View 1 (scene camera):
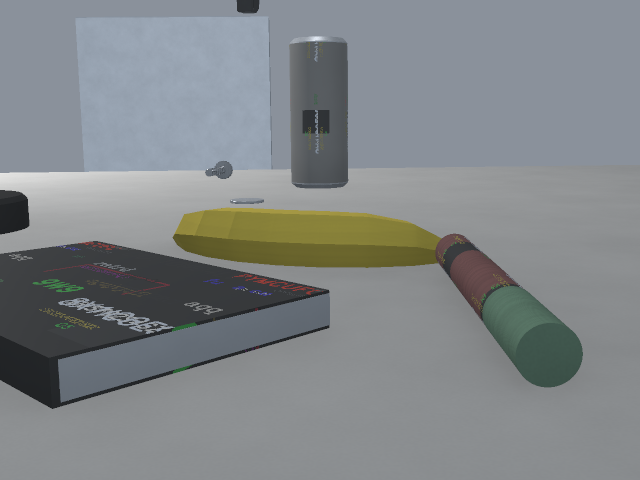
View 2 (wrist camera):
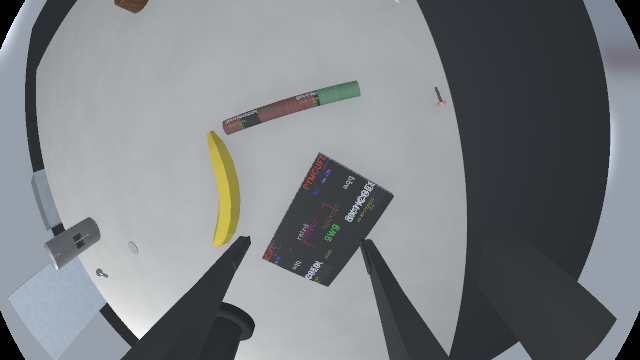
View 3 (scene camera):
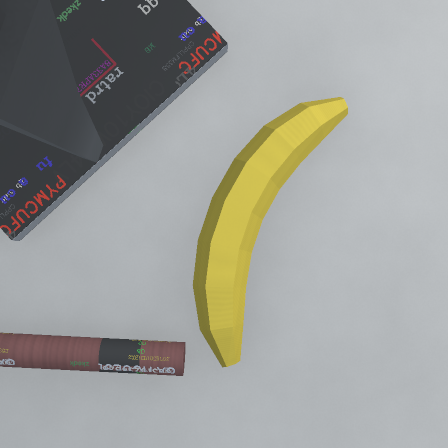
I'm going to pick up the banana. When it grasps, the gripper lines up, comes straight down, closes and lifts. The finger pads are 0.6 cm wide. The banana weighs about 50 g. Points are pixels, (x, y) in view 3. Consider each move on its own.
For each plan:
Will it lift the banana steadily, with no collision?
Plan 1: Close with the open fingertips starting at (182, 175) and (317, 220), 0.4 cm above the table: Yes.
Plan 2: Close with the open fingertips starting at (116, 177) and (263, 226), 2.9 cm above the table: No.
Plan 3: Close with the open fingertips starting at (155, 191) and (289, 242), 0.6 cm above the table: Yes.
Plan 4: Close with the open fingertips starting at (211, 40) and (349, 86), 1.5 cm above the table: No.
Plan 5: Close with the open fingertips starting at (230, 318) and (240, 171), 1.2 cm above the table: No.
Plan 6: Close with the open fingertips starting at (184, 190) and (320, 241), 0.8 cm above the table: Yes.
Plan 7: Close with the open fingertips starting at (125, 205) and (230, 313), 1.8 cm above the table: No.
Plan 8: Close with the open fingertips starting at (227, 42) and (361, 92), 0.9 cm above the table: No.
